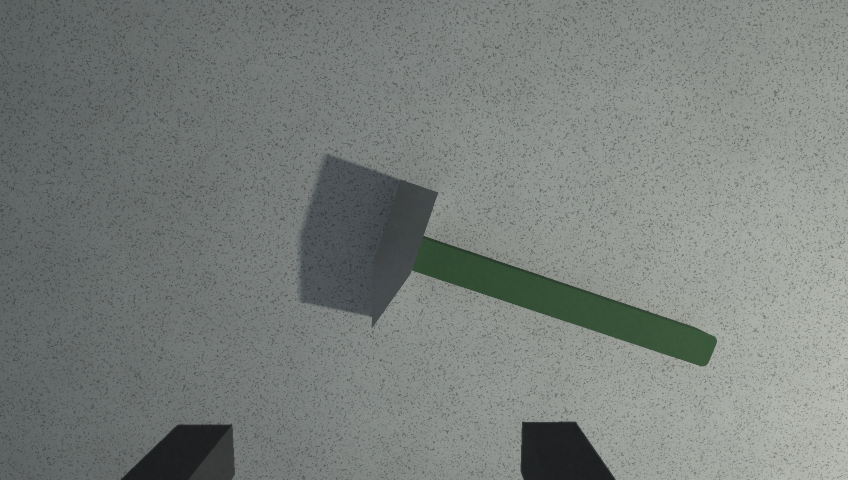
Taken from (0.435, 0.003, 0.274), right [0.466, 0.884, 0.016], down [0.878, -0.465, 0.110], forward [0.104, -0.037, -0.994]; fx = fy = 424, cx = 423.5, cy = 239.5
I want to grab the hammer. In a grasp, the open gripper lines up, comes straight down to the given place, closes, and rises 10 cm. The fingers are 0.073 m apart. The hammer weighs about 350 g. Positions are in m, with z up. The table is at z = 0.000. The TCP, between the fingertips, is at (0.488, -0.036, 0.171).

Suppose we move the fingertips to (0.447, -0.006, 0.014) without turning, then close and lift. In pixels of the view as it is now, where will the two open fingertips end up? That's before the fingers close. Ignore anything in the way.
(353, 217) and (472, 217)

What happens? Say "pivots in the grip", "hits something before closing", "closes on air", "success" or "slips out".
success
